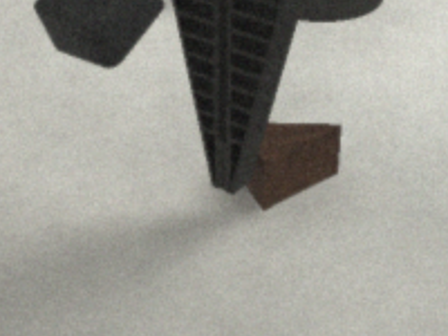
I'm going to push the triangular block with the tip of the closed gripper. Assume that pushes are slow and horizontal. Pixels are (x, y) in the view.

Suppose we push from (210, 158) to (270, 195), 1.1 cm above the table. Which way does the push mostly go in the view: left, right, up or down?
right

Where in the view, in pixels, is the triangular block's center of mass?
(280, 160)

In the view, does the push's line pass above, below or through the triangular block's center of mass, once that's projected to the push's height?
Below it

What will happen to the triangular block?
It slides, and turns counterclockwise by about 20° (seen from above).
